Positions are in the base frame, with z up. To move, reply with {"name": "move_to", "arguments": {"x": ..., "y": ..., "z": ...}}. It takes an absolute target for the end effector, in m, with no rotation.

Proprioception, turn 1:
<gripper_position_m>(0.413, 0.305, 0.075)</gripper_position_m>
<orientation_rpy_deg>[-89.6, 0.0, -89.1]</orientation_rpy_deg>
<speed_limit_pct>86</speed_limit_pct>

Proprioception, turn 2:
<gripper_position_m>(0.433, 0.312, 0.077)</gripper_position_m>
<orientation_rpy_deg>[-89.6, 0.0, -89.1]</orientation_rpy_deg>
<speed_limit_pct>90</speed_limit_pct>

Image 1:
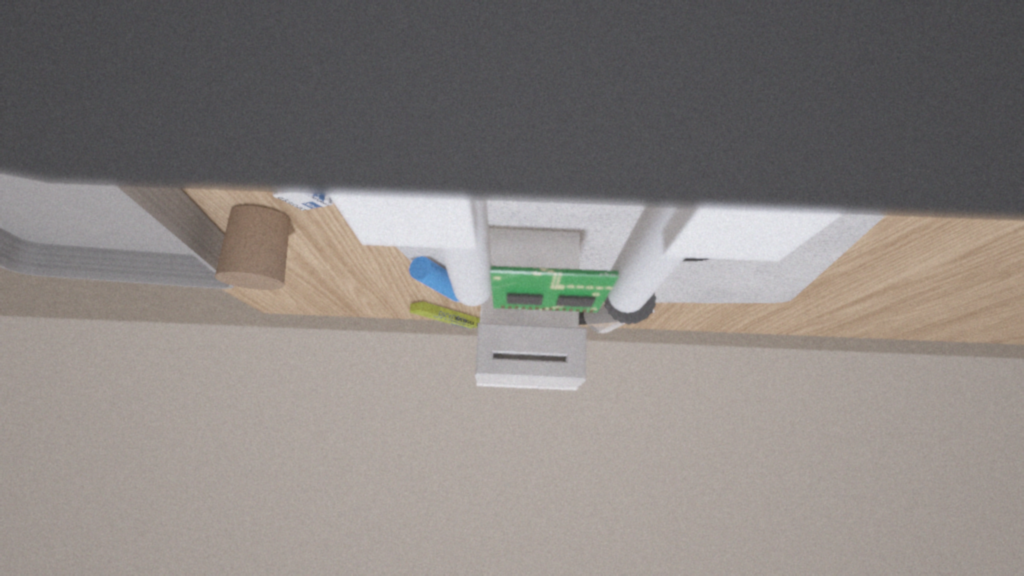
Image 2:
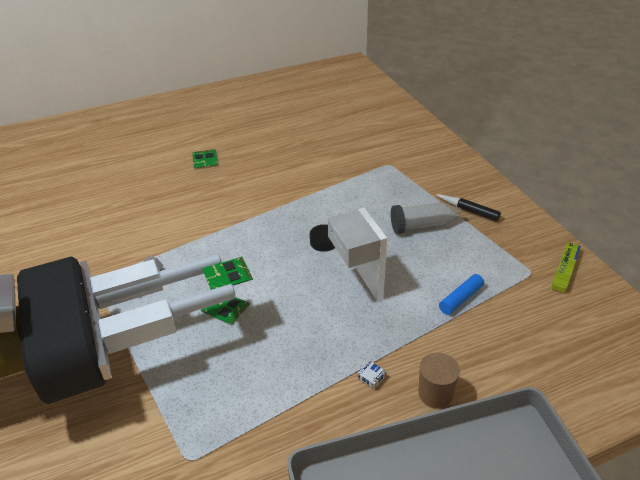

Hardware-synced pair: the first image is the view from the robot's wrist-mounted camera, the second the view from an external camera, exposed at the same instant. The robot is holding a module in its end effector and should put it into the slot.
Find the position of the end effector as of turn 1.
(0.413, 0.305, 0.075)

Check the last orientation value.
[-89.6, 0.0, -89.1]
